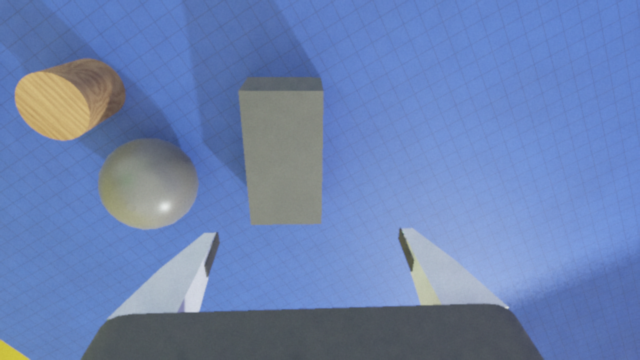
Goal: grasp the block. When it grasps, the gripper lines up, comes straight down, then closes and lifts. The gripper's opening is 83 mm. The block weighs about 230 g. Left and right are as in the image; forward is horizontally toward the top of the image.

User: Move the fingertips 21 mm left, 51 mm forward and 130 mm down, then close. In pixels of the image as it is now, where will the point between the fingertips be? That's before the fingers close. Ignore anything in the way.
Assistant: (278, 70)

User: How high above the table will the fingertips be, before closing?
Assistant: 12 mm

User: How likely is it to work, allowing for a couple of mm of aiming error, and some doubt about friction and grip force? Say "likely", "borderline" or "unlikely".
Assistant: borderline

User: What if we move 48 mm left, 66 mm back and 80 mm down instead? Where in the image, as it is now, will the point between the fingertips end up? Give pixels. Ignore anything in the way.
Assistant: (244, 245)

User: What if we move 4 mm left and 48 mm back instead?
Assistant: (303, 310)

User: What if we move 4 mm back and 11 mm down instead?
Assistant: (309, 228)

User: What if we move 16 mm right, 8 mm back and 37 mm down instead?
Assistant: (338, 207)

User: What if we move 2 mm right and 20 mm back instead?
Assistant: (314, 267)

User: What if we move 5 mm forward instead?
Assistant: (309, 225)

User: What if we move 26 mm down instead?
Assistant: (309, 206)

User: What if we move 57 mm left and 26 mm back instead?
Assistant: (194, 281)
